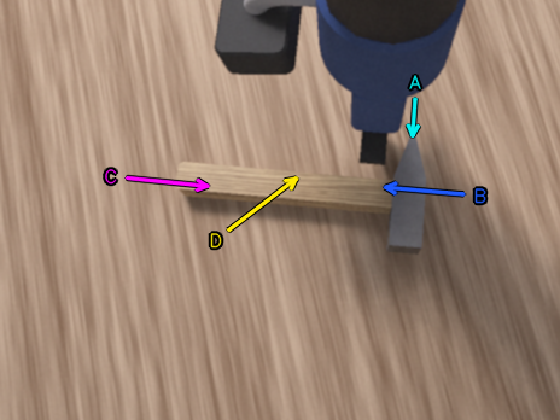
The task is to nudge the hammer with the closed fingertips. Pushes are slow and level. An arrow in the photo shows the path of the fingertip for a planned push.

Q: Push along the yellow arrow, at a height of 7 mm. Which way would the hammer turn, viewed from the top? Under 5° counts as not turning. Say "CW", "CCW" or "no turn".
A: CW

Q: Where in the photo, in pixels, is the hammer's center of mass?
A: (394, 200)
